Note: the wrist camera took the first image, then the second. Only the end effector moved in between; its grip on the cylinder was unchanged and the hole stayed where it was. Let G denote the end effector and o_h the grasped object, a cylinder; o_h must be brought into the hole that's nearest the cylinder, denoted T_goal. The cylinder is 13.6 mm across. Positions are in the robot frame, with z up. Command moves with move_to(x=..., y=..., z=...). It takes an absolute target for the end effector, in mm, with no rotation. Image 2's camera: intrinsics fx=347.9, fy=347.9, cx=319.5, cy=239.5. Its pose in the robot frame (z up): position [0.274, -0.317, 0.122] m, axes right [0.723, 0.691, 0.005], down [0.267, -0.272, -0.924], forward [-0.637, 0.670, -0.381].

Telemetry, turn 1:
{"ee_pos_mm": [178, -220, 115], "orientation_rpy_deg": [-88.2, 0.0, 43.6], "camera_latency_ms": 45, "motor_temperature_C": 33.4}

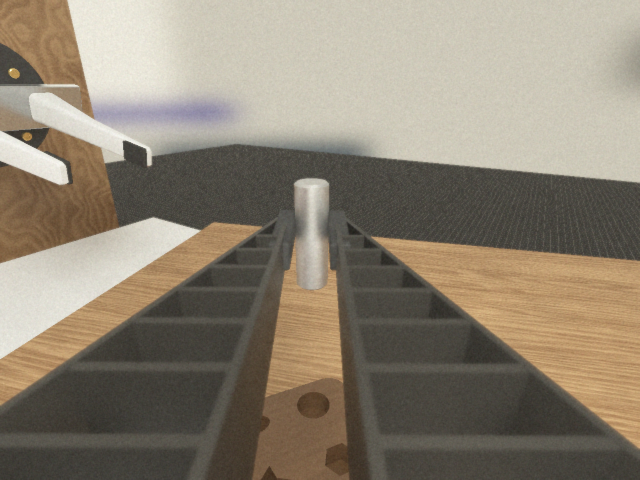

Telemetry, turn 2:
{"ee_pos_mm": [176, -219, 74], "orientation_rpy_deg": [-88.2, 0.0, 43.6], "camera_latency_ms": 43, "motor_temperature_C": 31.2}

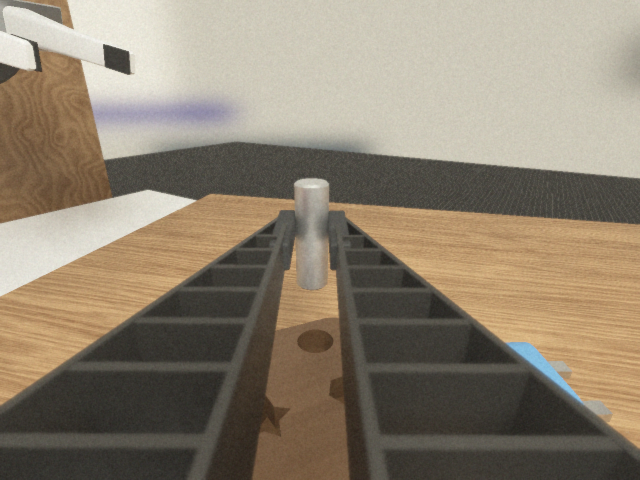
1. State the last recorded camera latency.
43 ms
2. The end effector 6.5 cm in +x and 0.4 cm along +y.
move_to(x=241, y=-215, z=74)
